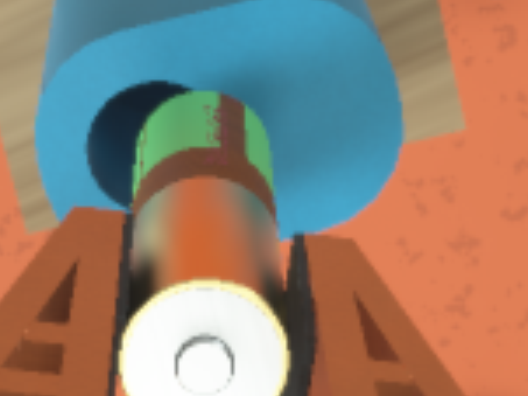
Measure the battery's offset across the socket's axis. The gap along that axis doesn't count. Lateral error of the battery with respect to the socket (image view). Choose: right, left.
Right
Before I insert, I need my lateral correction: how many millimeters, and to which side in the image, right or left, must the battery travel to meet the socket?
5.0 mm, left
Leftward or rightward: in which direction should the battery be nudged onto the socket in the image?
Leftward
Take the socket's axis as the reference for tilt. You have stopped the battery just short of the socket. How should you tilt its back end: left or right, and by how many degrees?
Right, 2°
